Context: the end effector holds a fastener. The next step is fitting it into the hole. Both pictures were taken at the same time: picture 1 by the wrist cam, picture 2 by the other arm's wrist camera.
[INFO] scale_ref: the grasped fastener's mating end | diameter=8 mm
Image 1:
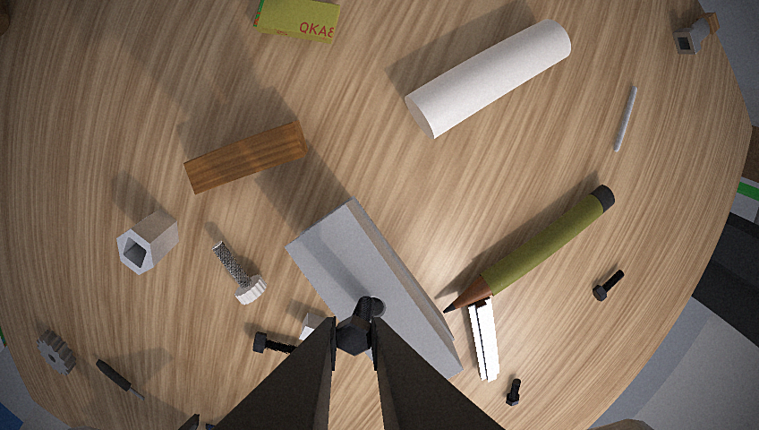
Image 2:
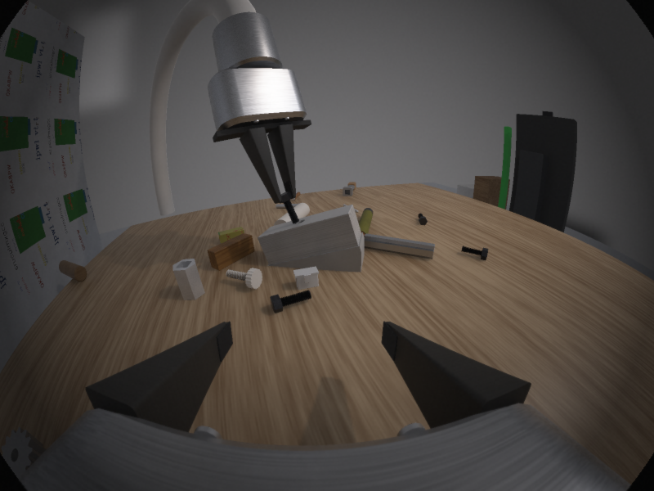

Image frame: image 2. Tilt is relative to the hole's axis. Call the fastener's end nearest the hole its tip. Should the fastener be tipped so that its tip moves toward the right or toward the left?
Its tip should move toward the left.

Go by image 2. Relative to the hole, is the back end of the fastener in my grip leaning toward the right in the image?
No

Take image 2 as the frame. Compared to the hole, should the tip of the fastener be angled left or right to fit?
Left.

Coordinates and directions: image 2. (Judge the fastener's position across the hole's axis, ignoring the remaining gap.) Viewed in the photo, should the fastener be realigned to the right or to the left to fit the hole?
Right

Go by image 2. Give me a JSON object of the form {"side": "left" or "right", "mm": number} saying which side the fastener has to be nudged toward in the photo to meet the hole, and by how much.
{"side": "right", "mm": 3.8}

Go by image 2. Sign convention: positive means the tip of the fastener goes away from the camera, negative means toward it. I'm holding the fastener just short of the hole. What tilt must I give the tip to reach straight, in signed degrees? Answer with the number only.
-5

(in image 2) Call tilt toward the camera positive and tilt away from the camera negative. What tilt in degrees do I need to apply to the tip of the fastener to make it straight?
+5°

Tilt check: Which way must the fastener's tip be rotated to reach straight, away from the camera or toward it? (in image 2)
The tip must be rotated 5° toward the camera.
